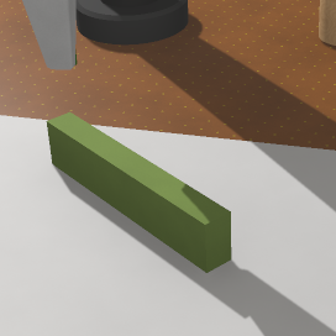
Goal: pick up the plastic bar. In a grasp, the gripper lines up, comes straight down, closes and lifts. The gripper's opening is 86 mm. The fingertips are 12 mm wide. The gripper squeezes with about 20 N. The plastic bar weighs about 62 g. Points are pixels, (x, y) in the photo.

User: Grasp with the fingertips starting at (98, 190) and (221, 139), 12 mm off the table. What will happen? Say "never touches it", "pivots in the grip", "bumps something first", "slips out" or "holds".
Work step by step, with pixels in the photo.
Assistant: Way in: clear.
The fingers overlap it by 17 mm from their tips.
Width at the pads: 19 mm
Once gripped, the pads press on it head-on.
Weight: about 62 g
Center of mass: (132, 185), 11 mm horizontally from the middle of where it's gripped
The pads can hold that.
Answer: holds
